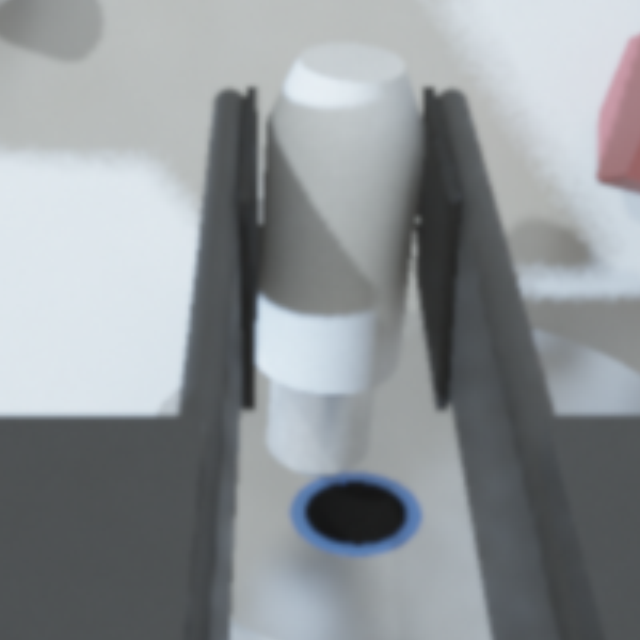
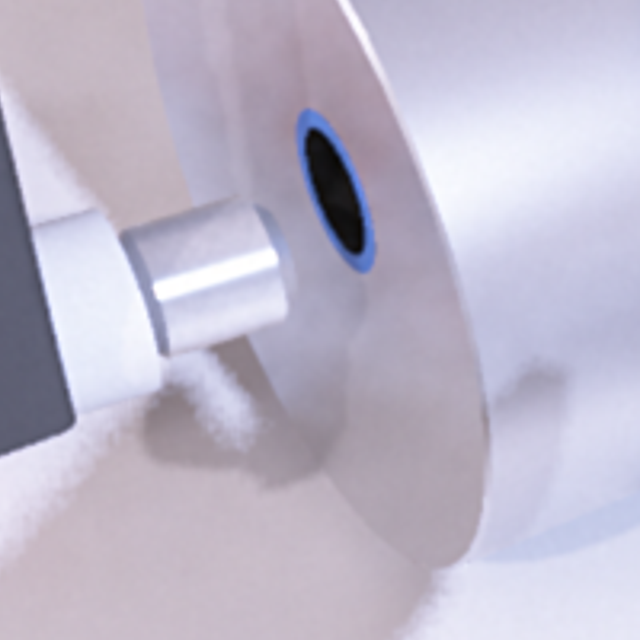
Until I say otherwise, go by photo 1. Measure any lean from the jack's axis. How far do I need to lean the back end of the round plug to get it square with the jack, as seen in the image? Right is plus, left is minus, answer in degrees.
-3.6°

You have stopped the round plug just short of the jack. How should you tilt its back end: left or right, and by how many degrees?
Left, 3.6°

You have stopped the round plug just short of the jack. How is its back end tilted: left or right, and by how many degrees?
Right, 3.6°

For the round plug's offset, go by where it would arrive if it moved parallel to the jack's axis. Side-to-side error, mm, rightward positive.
-4.6 mm

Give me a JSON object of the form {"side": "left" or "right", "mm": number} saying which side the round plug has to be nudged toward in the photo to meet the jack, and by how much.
{"side": "right", "mm": 4.6}
